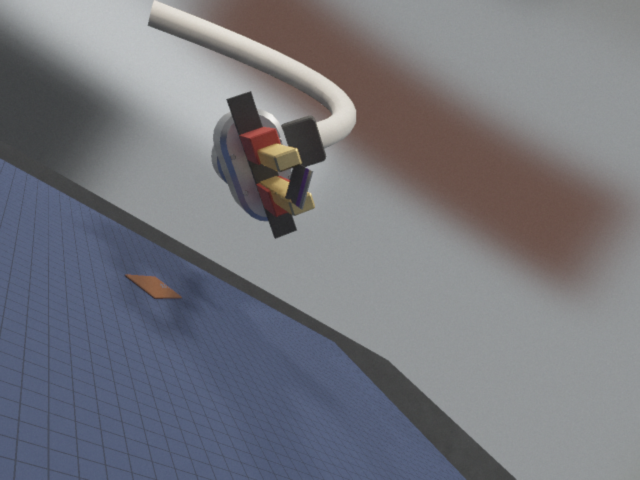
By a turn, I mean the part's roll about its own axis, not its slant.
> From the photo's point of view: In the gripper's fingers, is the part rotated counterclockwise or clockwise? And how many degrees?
clockwise, 31 degrees
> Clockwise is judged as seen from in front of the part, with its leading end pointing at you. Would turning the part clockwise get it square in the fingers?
no
